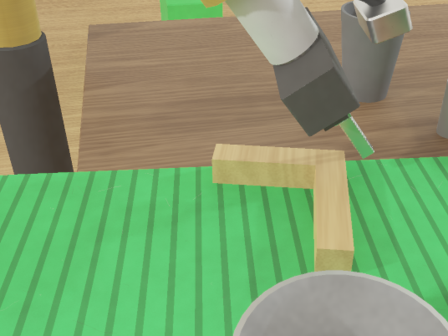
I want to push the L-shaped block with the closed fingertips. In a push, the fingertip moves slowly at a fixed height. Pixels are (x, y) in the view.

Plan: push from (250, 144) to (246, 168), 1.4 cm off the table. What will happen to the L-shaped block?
It slides, and turns counterclockwise by about 15° (seen from above).
